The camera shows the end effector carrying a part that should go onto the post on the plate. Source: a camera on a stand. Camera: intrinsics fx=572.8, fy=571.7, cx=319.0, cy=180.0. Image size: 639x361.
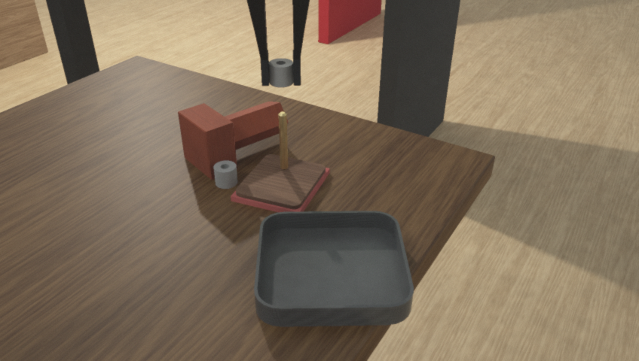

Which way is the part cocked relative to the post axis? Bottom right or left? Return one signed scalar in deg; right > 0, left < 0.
0

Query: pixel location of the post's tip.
(282, 112)

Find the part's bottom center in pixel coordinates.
(281, 82)

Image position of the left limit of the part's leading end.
(269, 83)

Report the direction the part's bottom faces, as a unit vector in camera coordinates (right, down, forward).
[-0.01, 0.83, 0.55]

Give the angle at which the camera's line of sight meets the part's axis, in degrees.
66 deg

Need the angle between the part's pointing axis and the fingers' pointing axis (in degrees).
5 deg

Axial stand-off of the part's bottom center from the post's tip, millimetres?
31.7 mm

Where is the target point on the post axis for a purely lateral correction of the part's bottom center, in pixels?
(281, 82)

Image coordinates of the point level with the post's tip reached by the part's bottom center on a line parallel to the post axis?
(282, 112)

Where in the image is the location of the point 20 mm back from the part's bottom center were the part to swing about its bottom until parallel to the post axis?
(280, 62)
